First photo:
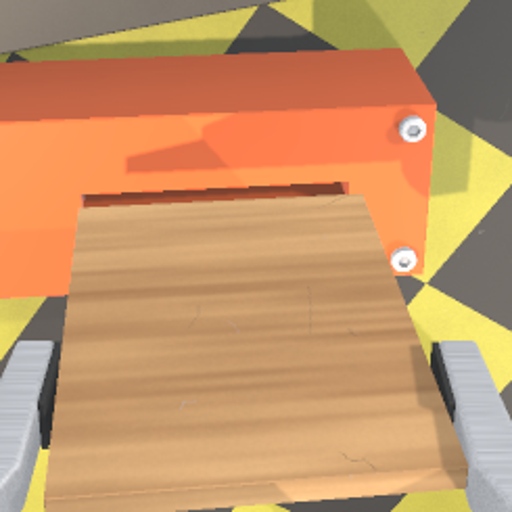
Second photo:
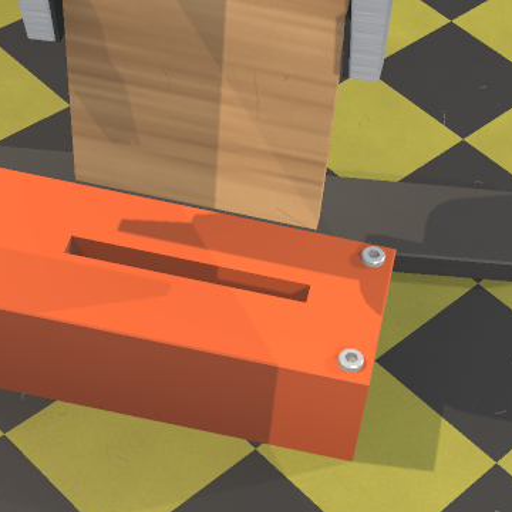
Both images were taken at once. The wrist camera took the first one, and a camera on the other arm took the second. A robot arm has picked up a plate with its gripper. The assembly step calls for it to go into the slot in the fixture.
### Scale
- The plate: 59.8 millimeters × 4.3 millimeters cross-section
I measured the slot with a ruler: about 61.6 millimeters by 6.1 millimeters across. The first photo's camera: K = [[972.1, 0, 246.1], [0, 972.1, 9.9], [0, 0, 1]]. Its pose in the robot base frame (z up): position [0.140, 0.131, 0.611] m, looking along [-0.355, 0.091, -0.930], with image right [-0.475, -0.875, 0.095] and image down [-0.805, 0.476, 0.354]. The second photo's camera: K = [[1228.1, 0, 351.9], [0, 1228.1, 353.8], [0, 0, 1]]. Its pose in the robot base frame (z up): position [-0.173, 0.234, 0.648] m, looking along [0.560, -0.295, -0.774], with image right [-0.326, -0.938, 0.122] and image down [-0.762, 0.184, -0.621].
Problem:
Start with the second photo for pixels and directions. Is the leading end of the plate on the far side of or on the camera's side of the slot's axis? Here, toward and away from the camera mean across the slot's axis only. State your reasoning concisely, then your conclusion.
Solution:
The second photo: leading end at (197, 199), slot at (187, 269)
The first photo: leading end at (222, 208), slot at (216, 199)
Let g be the gap along the axis, d the offset away from the second photo's camera, and s the offset to the right in the second photo
s ≈ 1.9 mm
In the second photo it looks 17.0 mm out along the axis: 0.67 g + 0.74 d = 17.0
In the first photo it looks 2.1 mm out along the axis: 0.53 g - 0.84 d - 0.11 s = 2.1
Solving: g = 16.7 mm, d = 7.8 mm
Answer: Far side

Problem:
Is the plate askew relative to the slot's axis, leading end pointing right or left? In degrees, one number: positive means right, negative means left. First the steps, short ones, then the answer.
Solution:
Leading end at (197, 199)
50 mm back along its center line: (203, 30)
If it were straight, that would be at (203, 30)
The difference has a component of 0.0 px left
At about 4.75 px/mm, that's 0.0 / 4.75 = 0.0 mm
Its back end leans asin(0.0 / 50) = 0° that way
Answer: 0

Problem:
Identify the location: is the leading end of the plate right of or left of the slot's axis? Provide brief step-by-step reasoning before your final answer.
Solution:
Leading end at (197, 199), slot at (187, 269)
Gap along the axis ≈ 16.7 mm
Pushed straight in, it lands at (196, 246)
Its miss has a component of 7.7 px right
Scale that way ≈ 4.0 px/mm
Offset = 7.7 / 4.0 = 1.9 mm
Answer: Right

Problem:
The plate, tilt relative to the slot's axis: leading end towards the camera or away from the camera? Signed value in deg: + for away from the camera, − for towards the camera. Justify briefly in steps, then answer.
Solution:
If it were straight, the plate would be seen about 46° from end-on
It's seen about 46° from end-on
Its back end leans 46 - 46 = 0°
Answer: 0
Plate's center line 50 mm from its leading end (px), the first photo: (244, 375)
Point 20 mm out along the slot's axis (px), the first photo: (223, 250)
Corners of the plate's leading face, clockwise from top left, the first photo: (78, 207), (362, 193), (361, 210), (79, 225)
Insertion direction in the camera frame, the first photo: [-0.10, -0.35, 0.93]
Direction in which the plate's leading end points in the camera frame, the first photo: [-0.10, -0.35, 0.93]
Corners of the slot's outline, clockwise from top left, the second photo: (71, 235), (310, 285), (306, 302), (63, 252)
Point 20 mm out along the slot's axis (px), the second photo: (189, 212)
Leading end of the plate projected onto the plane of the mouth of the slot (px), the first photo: (217, 168)
